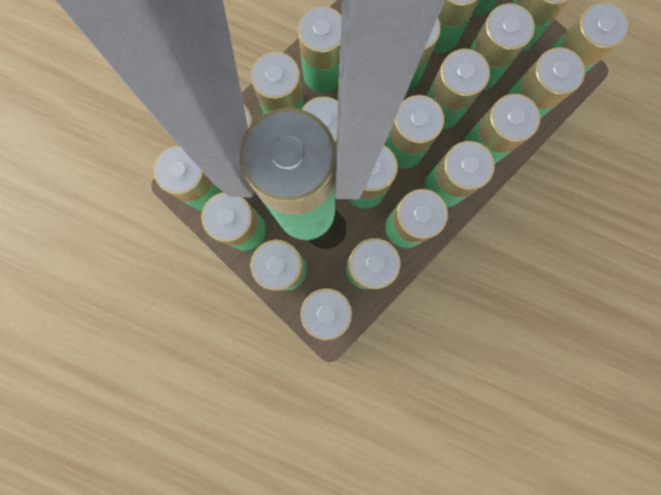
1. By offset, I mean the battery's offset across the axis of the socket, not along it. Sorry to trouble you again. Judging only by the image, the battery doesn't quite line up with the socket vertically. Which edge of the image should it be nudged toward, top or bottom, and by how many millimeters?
Top, 2 mm
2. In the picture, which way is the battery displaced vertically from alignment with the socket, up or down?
Down
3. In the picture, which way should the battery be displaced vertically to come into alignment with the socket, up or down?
Up
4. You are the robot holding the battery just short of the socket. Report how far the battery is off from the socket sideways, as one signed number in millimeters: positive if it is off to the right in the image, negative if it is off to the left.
-7 mm
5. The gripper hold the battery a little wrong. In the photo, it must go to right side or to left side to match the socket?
Right side
